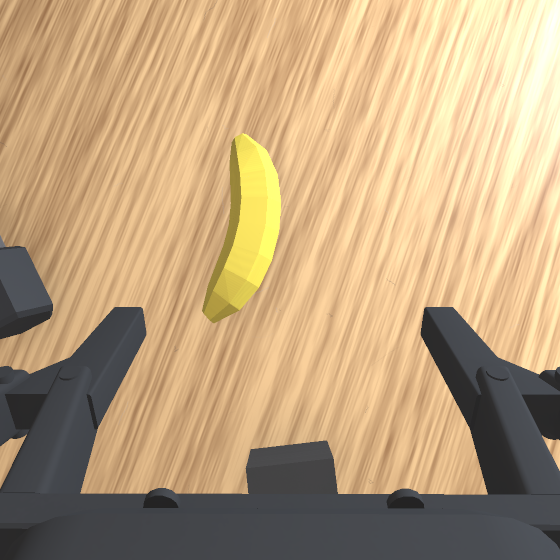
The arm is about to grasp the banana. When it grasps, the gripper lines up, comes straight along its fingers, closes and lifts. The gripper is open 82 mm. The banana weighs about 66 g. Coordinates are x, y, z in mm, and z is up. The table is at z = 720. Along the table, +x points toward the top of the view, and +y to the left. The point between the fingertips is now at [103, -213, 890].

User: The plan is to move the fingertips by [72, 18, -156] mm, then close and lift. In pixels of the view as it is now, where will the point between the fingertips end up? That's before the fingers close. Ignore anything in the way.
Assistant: [256, 212]

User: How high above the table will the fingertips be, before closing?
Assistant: 14 mm

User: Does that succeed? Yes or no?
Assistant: Yes

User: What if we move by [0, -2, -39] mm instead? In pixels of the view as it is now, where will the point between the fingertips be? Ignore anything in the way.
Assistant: [288, 321]

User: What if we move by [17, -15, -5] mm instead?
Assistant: [330, 266]

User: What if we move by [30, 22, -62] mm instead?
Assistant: [232, 254]

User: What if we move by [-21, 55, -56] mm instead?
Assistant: [151, 373]

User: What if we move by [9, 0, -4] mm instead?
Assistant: [283, 293]

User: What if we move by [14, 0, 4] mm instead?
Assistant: [283, 271]

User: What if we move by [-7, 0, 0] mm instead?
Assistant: [283, 344]
